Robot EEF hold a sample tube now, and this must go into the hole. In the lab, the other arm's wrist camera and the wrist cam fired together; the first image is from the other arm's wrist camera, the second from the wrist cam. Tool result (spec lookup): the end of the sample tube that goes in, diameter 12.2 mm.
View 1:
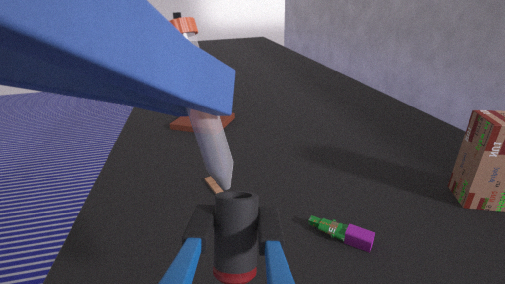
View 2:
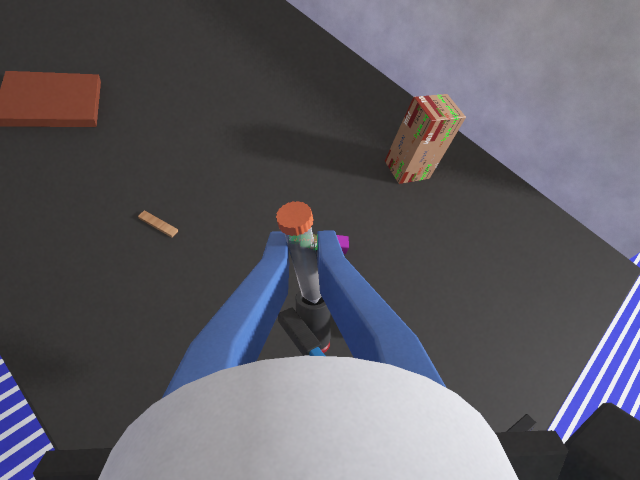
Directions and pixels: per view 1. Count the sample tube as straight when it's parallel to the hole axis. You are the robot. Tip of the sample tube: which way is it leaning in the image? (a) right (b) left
a
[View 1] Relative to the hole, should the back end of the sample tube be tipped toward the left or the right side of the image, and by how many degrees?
Toward the right side, 17.5 degrees
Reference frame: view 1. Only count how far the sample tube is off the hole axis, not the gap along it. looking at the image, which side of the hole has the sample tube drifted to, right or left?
left
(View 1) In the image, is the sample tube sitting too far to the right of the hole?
No
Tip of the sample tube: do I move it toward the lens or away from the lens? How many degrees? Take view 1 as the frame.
Toward the lens, 11.3°
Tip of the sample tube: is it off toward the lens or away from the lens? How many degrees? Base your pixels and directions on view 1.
Away from the lens, 11.3°
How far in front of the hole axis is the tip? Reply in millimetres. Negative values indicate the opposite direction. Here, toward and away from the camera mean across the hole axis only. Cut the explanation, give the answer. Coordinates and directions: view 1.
7
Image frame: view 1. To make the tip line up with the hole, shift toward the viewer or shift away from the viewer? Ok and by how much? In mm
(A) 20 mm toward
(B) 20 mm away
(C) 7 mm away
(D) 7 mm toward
C
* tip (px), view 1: (227, 188)
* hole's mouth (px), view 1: (236, 194)
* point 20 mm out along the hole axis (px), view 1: (238, 152)
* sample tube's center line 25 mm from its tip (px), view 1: (210, 135)
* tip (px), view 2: (314, 301)
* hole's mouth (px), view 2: (313, 297)
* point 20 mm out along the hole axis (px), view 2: (313, 268)
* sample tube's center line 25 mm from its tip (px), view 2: (308, 275)
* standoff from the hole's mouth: 4 mm
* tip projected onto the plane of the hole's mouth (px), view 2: (314, 307)
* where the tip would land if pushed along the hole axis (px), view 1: (226, 198)
